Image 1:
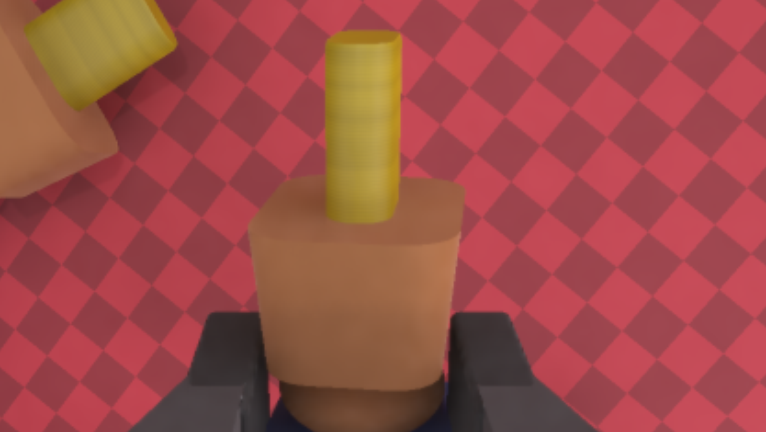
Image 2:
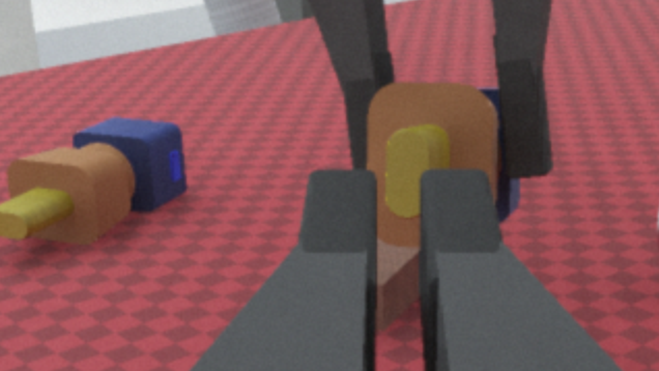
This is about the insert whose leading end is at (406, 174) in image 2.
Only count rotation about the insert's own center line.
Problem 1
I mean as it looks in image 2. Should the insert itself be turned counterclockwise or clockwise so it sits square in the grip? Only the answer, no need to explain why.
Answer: Counterclockwise
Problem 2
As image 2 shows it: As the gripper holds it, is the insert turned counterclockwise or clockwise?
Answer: Clockwise
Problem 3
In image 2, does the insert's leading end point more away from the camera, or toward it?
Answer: Toward
